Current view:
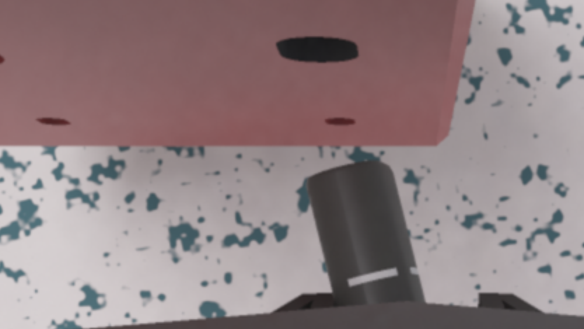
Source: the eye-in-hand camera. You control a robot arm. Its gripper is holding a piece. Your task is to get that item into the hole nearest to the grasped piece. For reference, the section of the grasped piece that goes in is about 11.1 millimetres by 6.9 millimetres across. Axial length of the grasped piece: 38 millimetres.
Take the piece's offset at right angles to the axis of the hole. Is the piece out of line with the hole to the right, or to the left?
right

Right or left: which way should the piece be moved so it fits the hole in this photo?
left

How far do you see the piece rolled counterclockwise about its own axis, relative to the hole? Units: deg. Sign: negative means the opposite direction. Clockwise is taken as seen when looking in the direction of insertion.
11

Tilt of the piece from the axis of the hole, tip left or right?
Left

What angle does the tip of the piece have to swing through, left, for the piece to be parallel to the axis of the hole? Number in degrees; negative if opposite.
-14

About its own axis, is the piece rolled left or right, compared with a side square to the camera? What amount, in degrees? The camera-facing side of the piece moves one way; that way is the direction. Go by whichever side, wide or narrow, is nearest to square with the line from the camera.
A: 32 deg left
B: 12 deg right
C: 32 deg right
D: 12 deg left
D

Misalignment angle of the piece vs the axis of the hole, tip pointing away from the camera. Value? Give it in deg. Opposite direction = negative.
2
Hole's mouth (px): (318, 50)
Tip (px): (349, 173)
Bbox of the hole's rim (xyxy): [275, 36, 358, 62]
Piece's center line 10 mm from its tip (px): (376, 283)
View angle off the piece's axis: 82 deg
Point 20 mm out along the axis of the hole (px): (317, 275)
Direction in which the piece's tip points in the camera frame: [-0.24, -0.97, 0.08]
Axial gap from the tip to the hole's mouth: 11 mm
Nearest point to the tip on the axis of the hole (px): (317, 173)
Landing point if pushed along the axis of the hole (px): (349, 49)
